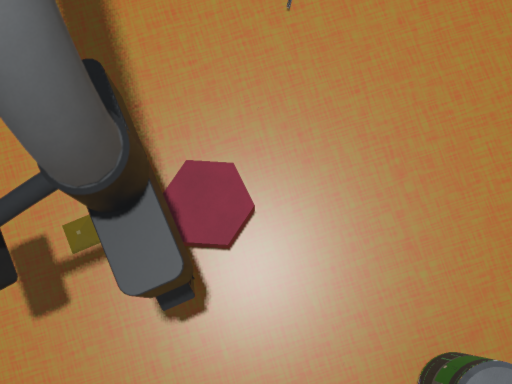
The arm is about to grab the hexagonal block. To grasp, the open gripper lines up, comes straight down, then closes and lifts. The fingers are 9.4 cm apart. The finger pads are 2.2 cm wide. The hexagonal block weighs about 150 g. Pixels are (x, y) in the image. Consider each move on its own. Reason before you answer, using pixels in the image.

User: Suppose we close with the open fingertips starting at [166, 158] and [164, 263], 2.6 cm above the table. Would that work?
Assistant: Way in: clear.
The fingers overlap it by 1.0 cm from their tips.
They meet a corner or a slope.
That's too steep for friction to hold.
Answer: No.

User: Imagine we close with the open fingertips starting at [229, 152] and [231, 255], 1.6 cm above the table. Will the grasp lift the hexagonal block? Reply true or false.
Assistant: Way in: clear.
The fingers overlap it by 1.9 cm from their tips.
Width at the pads: 7.3 cm
Once gripped, the pads press on it head-on.
Weight: about 150 g
Center of mass: [208, 204], 2.0 cm horizontally from the middle of where it's gripped
The pads can hold that.
Answer: true

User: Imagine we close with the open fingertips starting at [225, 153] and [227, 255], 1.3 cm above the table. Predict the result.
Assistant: Way in: clear.
The fingers overlap it by 2.3 cm from their tips.
Width at the pads: 7.3 cm
Once gripped, the pads press on it head-on.
Weight: about 150 g
Center of mass: [208, 204], 1.7 cm horizontally from the middle of where it's gripped
The pads can hold that.
Answer: It's held firmly, and lifts cleanly.
